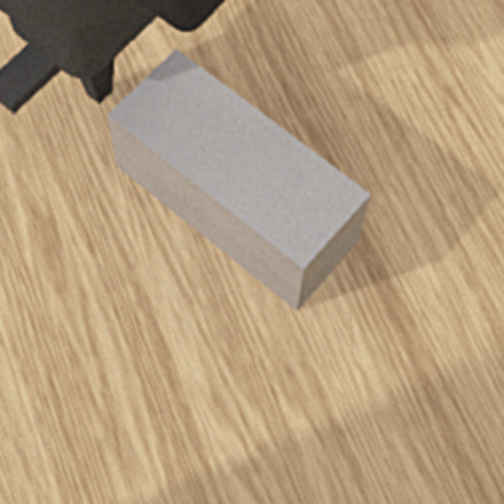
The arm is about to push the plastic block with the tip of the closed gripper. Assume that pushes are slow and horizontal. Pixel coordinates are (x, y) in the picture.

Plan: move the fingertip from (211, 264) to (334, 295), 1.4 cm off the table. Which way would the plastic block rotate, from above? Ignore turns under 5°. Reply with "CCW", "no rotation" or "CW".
CCW

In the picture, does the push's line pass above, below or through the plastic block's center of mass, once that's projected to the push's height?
Below it

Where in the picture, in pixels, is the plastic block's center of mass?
(236, 179)

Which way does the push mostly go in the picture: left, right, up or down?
right
